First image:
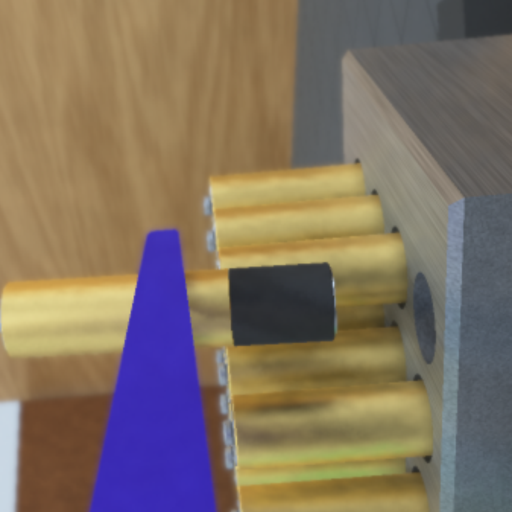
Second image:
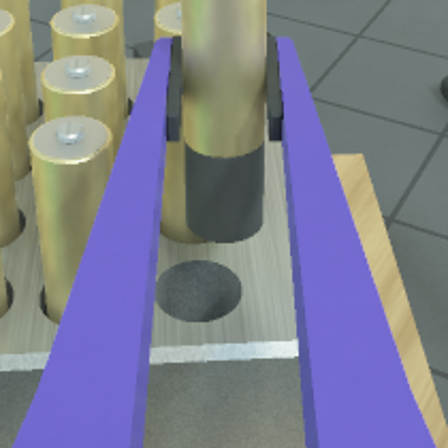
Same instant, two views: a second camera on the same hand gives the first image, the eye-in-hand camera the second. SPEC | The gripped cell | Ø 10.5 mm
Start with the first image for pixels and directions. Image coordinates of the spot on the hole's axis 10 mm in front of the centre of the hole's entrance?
[349, 324]

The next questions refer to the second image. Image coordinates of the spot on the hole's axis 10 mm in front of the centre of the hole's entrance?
[197, 234]

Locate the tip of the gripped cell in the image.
[224, 221]

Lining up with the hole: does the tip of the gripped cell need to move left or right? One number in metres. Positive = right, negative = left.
-0.0037

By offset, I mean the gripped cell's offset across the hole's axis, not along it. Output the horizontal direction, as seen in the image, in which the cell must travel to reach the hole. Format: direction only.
left

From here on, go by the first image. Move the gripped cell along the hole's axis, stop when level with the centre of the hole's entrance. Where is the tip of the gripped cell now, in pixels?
[424, 293]

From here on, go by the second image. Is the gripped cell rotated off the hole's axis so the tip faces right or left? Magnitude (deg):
0°

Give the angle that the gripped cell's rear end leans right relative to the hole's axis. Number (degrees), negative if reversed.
0

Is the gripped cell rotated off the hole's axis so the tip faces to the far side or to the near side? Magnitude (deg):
near side, 3°

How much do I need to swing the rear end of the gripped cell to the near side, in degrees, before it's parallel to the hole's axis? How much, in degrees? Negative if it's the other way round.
3

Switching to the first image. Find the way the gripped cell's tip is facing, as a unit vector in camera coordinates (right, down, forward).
[0.99, -0.06, -0.09]

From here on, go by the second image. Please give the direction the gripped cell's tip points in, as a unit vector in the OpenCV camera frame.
[0.00, 0.91, 0.43]

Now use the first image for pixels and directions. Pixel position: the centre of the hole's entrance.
[424, 317]

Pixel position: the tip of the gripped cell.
[332, 301]

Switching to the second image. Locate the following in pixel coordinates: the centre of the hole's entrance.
[198, 290]

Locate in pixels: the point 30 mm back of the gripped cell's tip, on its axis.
[223, 20]

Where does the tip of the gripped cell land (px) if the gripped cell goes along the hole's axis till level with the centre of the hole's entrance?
[224, 289]

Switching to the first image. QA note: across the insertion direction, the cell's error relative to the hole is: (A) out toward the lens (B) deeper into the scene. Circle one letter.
A
